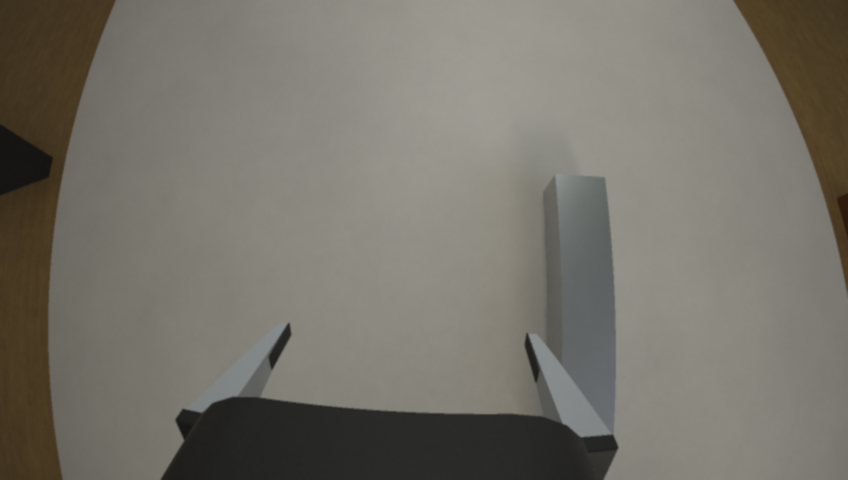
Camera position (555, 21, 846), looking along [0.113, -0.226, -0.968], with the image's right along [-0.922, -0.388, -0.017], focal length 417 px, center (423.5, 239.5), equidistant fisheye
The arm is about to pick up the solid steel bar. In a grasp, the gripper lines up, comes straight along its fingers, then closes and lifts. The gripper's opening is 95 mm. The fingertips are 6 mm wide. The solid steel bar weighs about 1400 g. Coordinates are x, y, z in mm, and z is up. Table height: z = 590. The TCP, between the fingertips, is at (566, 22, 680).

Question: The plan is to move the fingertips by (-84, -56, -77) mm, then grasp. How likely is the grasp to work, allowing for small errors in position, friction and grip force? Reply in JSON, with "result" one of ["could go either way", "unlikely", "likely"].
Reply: {"result": "likely"}

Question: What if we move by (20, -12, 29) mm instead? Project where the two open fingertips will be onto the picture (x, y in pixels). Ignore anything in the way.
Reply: (234, 269) and (503, 281)

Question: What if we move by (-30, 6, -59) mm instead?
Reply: (371, 367) and (547, 371)

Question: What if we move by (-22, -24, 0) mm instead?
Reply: (361, 298) and (591, 303)

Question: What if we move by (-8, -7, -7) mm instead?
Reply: (319, 322) and (544, 330)

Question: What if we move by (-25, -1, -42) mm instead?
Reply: (362, 350) and (551, 355)

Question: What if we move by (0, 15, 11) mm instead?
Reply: (267, 362) and (516, 376)

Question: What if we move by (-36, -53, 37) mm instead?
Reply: (418, 218) and (679, 229)
